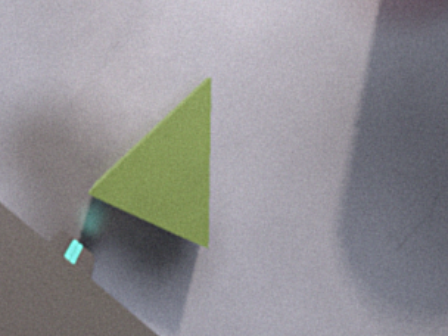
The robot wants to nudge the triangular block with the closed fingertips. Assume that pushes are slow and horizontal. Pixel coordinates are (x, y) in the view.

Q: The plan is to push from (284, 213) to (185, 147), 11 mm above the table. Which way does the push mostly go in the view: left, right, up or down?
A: left

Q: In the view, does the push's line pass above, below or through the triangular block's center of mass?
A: Above it

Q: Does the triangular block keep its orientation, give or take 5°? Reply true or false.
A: false
